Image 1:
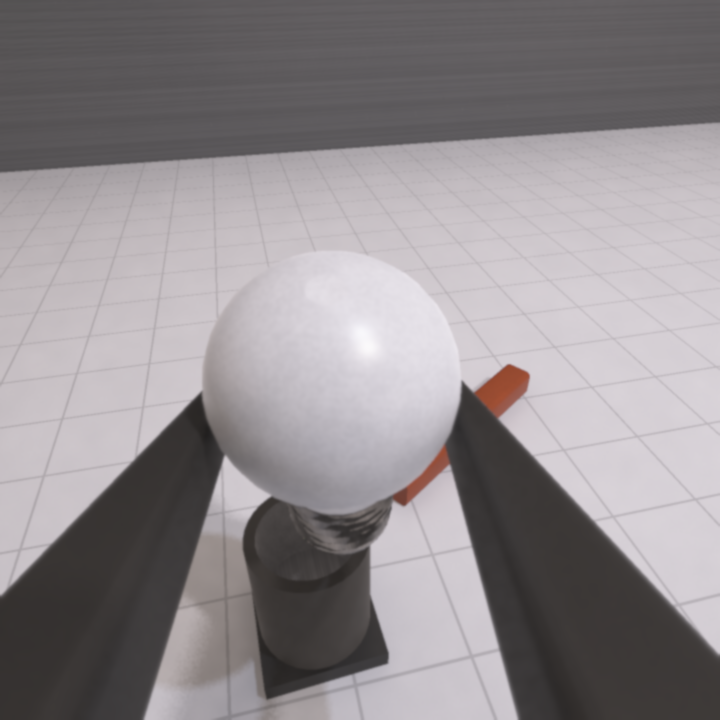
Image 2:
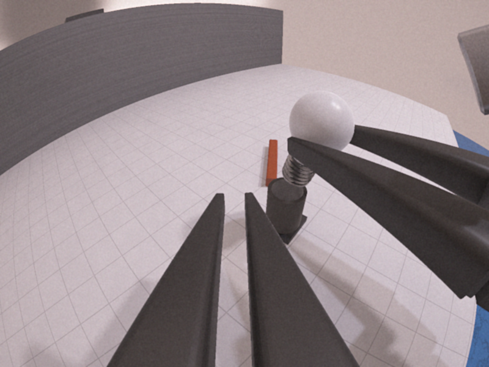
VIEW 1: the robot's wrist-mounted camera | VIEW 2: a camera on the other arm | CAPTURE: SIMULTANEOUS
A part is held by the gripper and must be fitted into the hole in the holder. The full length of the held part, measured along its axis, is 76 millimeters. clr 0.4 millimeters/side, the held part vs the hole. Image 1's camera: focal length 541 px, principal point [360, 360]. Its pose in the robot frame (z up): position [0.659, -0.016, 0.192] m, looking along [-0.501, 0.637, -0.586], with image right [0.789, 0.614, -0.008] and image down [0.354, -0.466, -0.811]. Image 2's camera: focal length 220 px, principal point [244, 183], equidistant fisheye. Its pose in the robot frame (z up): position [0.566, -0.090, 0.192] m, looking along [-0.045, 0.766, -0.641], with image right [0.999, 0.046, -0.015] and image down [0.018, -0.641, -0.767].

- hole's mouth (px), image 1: [306, 533]
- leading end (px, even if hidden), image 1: [341, 505]
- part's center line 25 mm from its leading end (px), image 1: [338, 458]
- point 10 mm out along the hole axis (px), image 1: [304, 508]
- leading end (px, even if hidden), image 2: [296, 175]
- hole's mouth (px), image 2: [287, 189]
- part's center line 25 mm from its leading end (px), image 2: [306, 154]
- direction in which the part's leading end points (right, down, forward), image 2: [-0.15, 0.60, 0.79]
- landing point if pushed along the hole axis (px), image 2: [294, 184]
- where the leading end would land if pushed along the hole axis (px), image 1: [342, 530]

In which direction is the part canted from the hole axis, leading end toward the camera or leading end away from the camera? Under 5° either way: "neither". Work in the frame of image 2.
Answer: away

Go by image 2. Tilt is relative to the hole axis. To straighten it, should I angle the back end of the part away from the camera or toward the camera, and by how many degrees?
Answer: Away from the camera, 10.1 degrees

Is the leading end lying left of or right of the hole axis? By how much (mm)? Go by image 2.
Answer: 5.2 mm right

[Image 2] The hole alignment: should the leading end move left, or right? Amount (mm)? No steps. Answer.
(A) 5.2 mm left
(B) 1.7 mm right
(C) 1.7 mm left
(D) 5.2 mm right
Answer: A

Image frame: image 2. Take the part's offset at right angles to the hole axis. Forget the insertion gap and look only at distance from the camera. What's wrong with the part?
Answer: Too far from the camera.

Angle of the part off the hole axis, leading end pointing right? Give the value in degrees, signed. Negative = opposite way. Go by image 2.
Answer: -12.6

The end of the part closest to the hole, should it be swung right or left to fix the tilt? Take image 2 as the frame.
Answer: It should be swung right.

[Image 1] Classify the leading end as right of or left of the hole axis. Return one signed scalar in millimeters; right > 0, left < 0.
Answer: 9.3

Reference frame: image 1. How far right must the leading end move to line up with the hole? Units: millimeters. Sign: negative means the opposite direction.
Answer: -9.3
